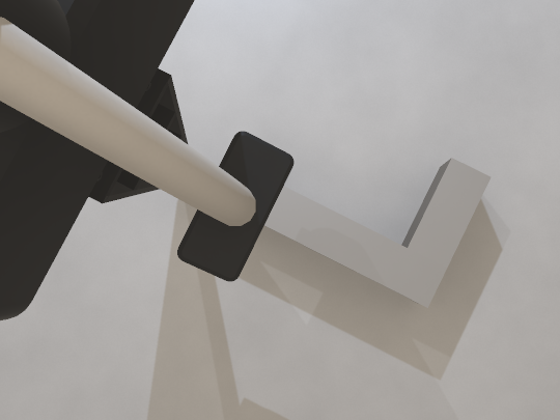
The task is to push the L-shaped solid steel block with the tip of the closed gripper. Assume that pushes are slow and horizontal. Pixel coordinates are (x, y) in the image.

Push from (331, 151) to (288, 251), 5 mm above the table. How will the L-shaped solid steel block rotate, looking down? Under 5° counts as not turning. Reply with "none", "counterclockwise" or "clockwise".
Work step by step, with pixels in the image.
In the image, it goes mostly down.
The center of mass is at (363, 228).
The push's line passes left of the center of mass.
Pushing down, left of the center of mass, turns it counterclockwise.
Answer: counterclockwise
